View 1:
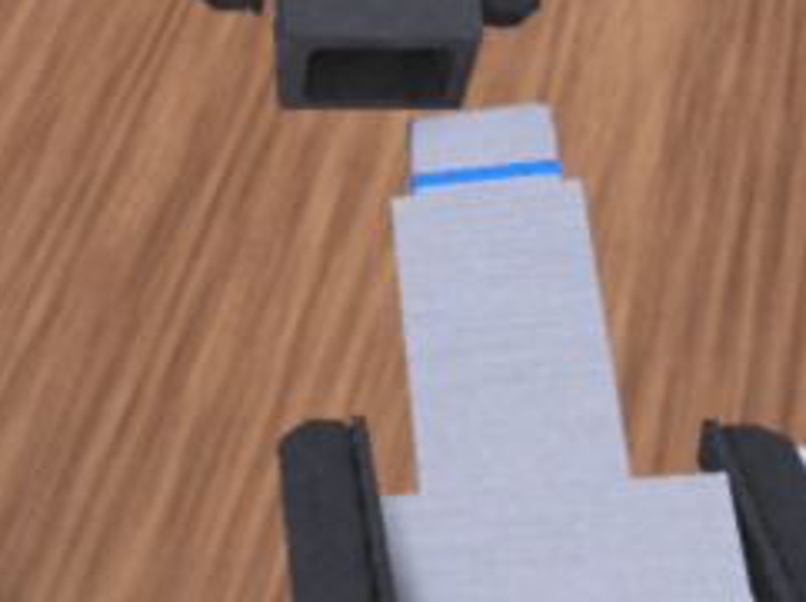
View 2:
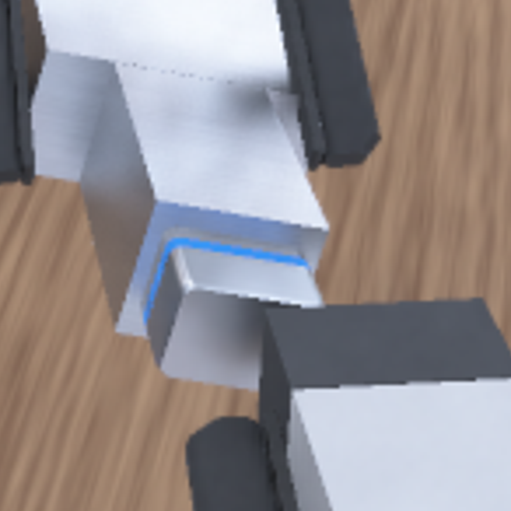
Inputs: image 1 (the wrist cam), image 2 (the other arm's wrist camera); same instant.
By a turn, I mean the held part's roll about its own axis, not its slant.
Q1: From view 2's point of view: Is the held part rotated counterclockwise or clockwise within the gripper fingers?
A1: Clockwise
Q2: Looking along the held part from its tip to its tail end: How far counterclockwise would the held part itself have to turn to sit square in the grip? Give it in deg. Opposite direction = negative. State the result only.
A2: +15
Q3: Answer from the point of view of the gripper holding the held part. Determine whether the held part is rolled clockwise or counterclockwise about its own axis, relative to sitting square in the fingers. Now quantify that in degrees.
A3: Counterclockwise, 15°
